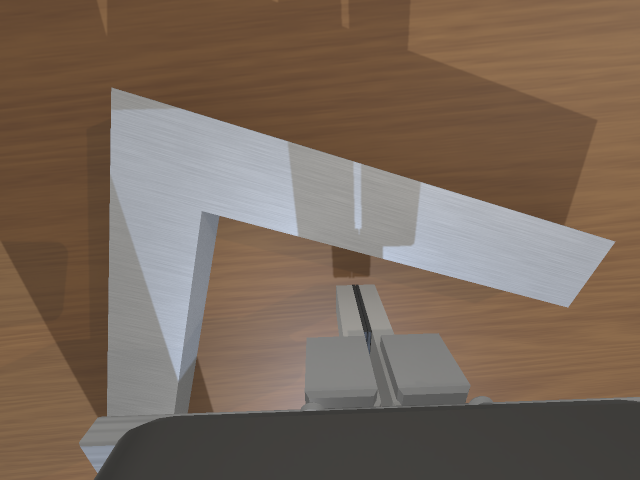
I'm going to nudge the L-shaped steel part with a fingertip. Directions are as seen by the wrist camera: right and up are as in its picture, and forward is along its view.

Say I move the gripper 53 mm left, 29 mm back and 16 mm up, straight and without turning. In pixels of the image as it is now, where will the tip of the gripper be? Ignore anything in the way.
(195, 264)

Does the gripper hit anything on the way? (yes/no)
no
